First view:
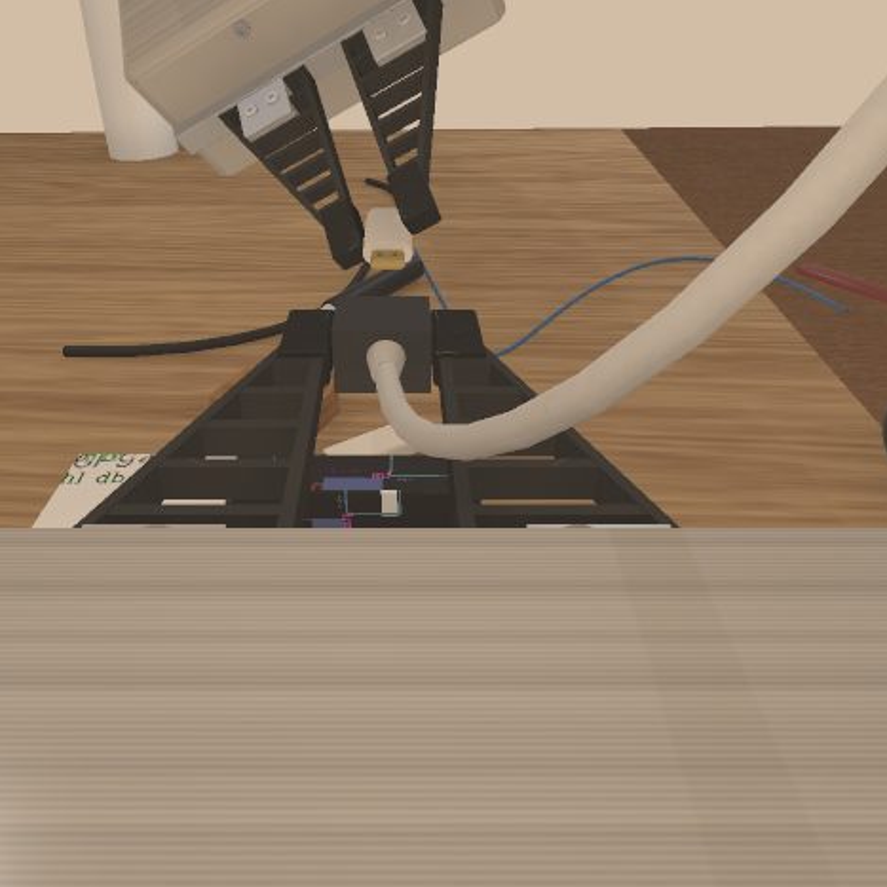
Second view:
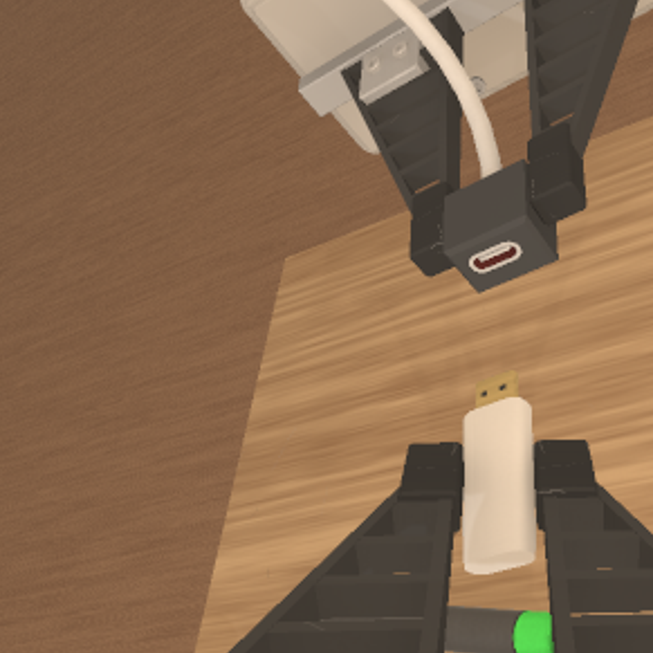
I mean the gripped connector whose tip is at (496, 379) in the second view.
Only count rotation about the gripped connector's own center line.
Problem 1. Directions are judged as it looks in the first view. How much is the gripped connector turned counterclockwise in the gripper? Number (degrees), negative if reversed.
-28.7
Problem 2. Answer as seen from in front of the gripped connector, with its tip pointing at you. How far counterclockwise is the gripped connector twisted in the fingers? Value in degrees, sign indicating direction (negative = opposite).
-28.7
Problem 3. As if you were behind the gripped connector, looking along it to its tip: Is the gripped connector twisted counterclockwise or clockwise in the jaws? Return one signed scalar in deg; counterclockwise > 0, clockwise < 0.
28.7
